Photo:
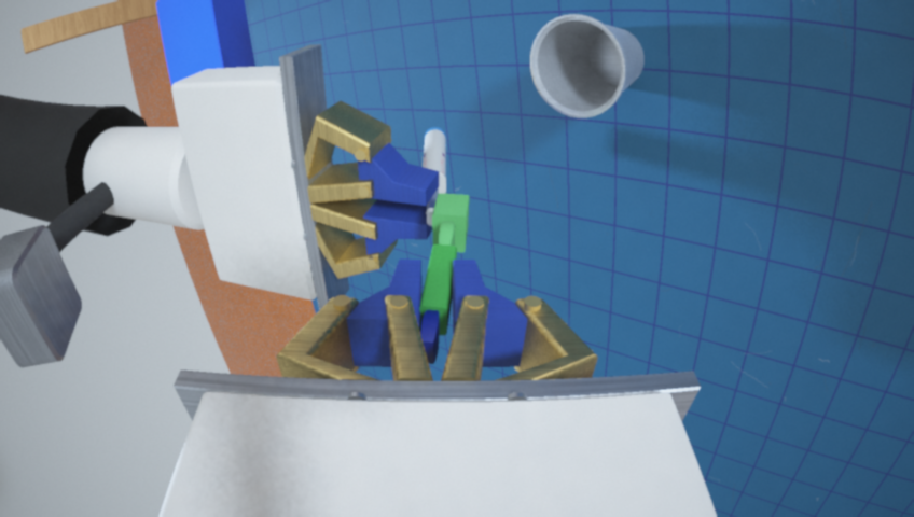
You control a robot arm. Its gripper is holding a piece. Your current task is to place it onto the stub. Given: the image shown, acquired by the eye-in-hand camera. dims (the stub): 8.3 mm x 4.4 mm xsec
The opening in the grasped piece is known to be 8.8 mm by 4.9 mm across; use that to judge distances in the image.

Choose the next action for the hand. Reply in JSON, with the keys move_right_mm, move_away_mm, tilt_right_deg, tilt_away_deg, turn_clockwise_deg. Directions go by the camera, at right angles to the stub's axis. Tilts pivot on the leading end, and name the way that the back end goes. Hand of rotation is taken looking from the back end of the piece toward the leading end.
{"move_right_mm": -7.7, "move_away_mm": 3.7, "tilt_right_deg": 7, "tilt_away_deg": -4, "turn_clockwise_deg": -2}
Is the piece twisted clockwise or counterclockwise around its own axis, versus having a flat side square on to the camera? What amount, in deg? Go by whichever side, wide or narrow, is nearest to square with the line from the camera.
8° counterclockwise
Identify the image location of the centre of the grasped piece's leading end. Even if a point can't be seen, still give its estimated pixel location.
(453, 211)
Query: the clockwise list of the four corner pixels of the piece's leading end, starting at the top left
(437, 192), (469, 194), (467, 229), (437, 227)
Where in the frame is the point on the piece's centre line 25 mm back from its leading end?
(445, 252)
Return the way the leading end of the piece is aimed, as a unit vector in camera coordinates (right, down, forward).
[0.09, -0.61, 0.78]
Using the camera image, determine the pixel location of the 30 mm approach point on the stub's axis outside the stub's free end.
(430, 264)
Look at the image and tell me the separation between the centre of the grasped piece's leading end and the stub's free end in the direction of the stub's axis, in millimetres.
1.2
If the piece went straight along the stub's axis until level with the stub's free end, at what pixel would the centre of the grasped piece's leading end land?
(453, 209)
